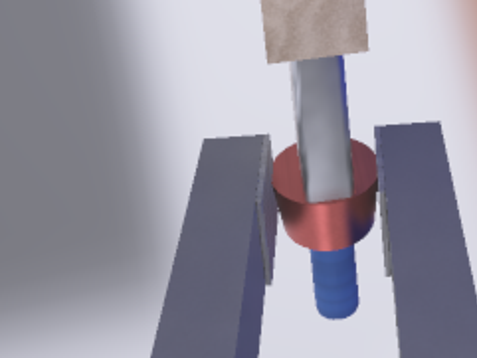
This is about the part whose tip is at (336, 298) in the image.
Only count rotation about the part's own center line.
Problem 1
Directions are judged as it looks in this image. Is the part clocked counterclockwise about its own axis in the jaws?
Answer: Yes
